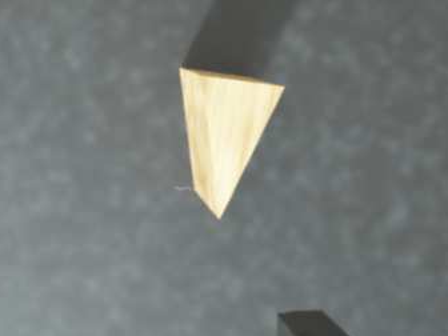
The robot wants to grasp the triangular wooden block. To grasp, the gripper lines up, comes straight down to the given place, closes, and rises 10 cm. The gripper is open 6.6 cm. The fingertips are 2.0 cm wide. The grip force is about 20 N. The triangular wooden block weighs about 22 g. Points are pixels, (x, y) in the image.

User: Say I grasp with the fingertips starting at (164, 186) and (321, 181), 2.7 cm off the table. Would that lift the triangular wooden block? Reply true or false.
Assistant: true
